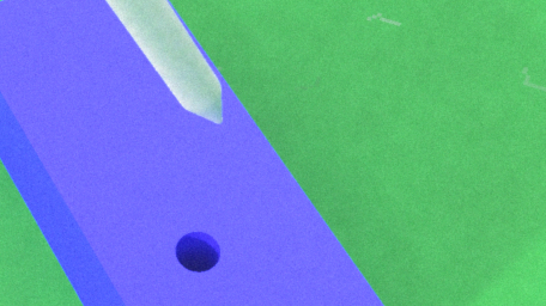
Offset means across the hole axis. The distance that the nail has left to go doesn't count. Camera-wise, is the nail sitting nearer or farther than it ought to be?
nearer
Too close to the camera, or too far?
Too close.
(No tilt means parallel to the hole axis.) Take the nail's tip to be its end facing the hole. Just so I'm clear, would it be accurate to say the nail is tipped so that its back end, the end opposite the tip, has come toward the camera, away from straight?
Yes
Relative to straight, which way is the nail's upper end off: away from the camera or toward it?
Its upper end is off toward the camera.
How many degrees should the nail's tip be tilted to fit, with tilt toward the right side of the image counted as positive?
-20°
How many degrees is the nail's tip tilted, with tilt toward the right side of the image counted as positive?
20°
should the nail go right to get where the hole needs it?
no
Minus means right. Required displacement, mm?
0.8 mm
